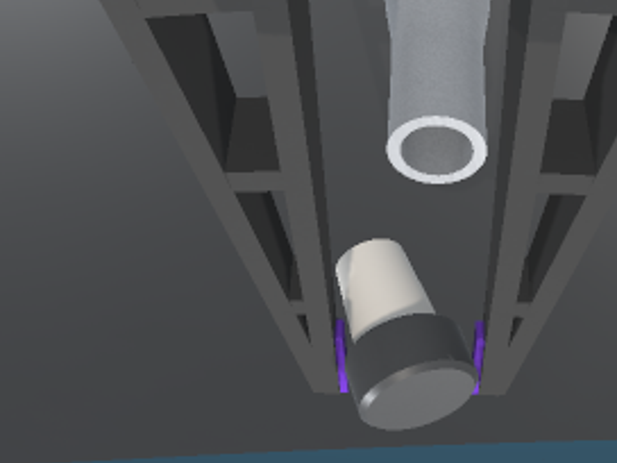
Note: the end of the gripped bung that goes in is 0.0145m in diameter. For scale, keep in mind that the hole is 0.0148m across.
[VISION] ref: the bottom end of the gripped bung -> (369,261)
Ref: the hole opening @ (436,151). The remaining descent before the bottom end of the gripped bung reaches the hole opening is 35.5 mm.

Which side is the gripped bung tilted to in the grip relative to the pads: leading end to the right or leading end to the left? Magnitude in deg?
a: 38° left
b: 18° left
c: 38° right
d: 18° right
b
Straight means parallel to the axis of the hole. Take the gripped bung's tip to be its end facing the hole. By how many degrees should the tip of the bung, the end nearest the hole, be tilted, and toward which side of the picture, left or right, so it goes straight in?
19° to the right
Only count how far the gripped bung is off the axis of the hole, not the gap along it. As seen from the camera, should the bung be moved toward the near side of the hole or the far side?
far
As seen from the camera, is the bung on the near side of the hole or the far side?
near
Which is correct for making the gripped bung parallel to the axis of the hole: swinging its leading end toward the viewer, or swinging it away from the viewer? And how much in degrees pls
1° away
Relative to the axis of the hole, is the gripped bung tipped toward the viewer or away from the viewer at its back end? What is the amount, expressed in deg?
1° away
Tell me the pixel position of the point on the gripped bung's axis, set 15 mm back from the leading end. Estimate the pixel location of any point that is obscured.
(395,330)
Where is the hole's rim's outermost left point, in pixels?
(399,149)
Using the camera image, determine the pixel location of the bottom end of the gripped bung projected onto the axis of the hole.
(434,292)
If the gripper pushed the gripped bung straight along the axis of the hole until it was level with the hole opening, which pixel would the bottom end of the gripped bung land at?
(378,119)
